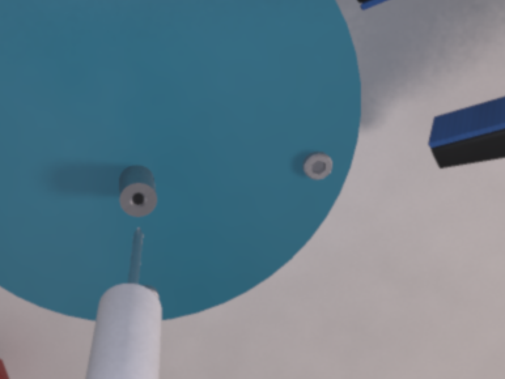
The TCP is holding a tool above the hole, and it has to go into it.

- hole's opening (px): (138, 200)
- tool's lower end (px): (139, 227)
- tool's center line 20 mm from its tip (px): (132, 284)
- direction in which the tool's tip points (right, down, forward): [0.09, -0.42, 0.90]
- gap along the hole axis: 12.7 mm
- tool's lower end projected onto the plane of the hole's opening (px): (136, 200)
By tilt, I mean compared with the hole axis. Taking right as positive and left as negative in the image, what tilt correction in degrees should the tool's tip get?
-6°
